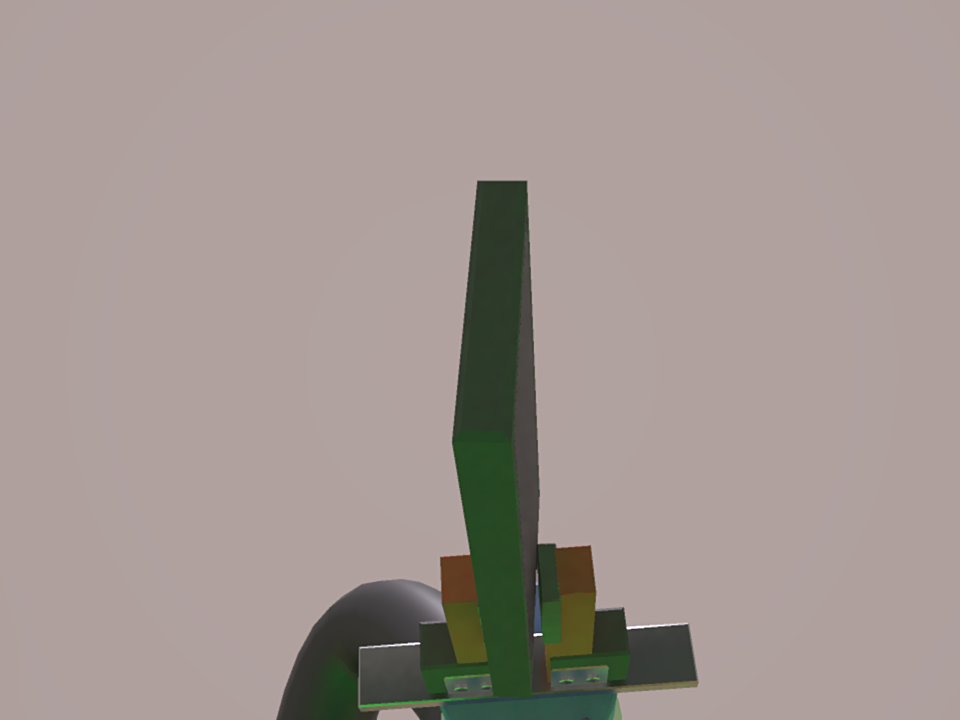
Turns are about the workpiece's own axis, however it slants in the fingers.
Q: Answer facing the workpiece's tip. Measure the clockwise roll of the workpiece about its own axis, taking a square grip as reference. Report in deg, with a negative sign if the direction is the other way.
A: +7
